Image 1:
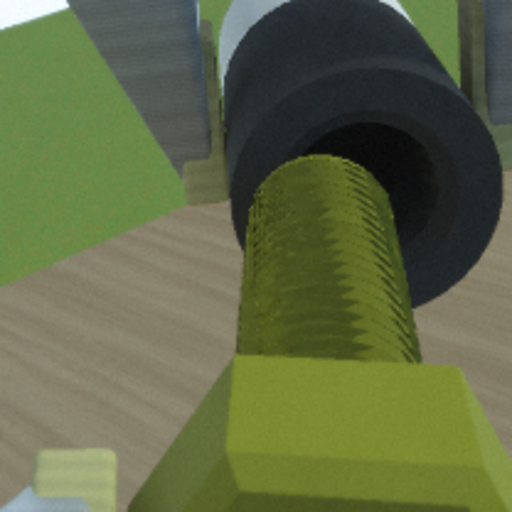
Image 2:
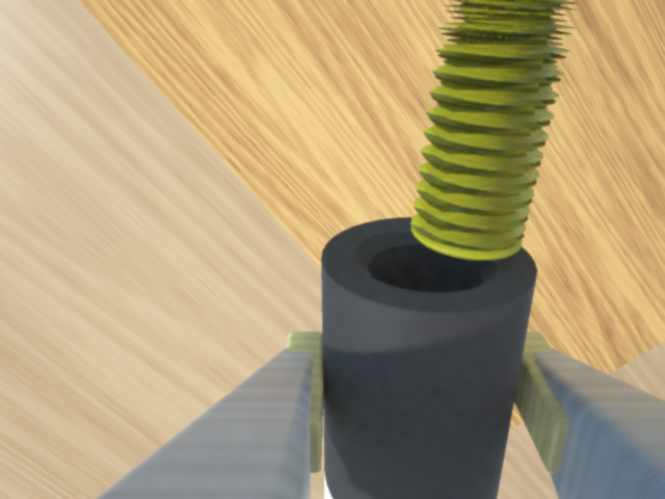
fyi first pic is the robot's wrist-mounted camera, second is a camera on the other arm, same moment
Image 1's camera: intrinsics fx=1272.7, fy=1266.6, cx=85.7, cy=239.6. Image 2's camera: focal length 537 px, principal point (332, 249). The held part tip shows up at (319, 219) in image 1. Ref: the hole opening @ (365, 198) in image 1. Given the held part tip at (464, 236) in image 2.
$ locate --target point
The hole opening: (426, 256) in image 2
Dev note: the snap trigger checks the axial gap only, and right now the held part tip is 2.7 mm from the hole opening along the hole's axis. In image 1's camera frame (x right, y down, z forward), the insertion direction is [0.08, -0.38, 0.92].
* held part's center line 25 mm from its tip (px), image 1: (324, 316)
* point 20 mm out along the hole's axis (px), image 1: (391, 270)
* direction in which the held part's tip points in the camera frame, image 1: [0.15, -0.38, 0.91]
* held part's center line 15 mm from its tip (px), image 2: (484, 132)
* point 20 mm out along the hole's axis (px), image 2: (437, 115)
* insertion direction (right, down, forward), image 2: [0.01, 0.90, 0.43]
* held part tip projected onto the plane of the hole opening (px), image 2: (463, 253)
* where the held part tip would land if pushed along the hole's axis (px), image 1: (317, 211)
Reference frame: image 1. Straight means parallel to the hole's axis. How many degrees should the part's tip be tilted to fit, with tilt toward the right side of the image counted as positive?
-4°
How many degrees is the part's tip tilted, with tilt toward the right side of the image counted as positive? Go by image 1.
4°
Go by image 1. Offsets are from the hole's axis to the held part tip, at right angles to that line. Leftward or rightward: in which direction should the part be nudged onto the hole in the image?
Rightward
